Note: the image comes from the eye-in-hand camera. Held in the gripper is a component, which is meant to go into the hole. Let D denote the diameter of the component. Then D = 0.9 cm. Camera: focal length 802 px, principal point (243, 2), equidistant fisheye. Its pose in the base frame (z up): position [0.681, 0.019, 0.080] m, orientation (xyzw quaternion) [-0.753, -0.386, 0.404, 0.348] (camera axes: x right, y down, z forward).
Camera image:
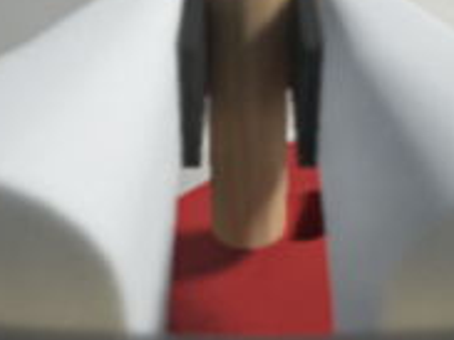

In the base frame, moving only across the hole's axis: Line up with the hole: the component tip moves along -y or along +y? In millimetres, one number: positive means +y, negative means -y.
+7

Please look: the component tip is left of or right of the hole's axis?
Left

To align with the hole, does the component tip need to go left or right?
Right

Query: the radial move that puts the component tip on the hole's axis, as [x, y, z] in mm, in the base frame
[0.1, 7.5, 0.0]

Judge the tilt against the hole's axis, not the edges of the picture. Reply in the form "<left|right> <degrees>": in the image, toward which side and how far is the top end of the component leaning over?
right 20

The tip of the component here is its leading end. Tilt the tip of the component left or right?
Right

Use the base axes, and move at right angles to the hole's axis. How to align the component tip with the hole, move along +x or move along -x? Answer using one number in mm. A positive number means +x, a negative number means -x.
0

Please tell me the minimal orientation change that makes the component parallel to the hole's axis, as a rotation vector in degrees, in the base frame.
[19, -6, 0]

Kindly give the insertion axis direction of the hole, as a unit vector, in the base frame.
[0.00, 0.00, -1.00]

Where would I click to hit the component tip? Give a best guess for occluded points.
(247, 223)

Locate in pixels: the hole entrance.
(309, 215)

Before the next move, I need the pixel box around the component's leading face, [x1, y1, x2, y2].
[210, 200, 284, 248]

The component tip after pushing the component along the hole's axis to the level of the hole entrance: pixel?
(258, 244)

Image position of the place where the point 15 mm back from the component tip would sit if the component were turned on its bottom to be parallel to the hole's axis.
(202, 131)
